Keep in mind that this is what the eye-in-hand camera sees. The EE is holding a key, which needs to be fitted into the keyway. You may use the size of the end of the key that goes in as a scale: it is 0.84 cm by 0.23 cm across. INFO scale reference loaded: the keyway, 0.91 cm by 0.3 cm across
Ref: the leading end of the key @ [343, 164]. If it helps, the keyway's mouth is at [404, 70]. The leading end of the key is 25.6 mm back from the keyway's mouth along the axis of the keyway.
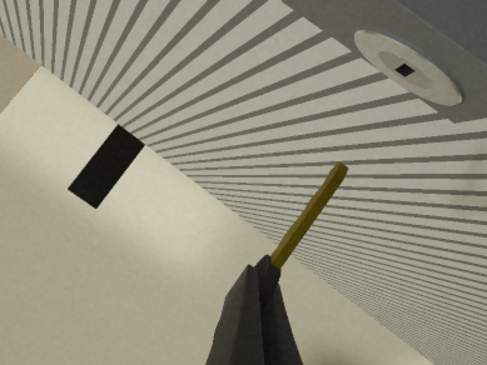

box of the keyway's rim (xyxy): [394, 63, 415, 77]
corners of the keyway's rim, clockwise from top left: [394, 69], [404, 63], [415, 71], [405, 77]
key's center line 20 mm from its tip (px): [294, 234]
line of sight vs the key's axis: 89°
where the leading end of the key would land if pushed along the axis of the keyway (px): [408, 73]
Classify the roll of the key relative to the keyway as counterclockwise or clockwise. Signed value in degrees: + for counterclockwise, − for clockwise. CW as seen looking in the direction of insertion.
-3
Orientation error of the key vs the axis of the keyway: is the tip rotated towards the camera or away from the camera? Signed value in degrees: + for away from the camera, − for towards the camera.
-3
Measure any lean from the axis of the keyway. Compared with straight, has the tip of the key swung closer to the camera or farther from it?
closer
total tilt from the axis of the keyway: 3°
